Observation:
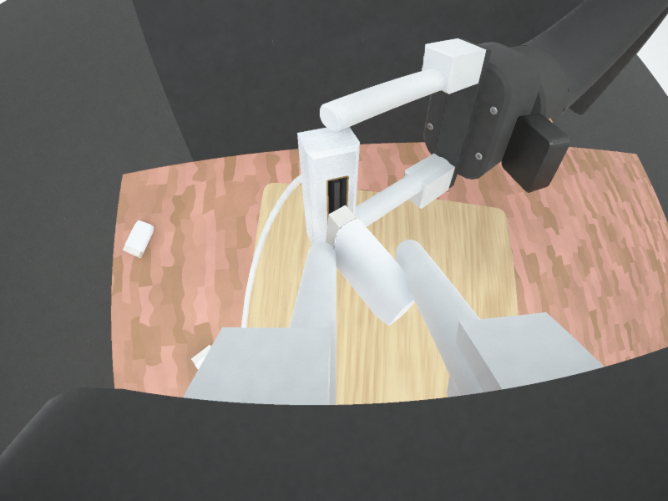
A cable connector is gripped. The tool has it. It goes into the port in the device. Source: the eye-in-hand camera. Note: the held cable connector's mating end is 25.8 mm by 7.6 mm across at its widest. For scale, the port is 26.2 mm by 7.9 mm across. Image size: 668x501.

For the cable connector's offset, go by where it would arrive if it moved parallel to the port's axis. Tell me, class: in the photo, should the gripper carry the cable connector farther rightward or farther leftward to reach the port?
It should carry it farther rightward.

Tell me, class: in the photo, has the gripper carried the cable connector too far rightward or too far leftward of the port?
It has carried it too far leftward.

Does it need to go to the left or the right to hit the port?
right

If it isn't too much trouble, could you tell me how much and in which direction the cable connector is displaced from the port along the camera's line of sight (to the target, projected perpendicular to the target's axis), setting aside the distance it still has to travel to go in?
2.0 mm toward the camera

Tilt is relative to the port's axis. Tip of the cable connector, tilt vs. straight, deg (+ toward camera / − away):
15°

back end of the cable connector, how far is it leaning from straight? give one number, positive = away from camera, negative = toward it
+15°

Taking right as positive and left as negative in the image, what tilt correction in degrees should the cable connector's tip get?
15°

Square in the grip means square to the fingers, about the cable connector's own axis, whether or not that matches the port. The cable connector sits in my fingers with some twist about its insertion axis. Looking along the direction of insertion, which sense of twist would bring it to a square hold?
Counterclockwise
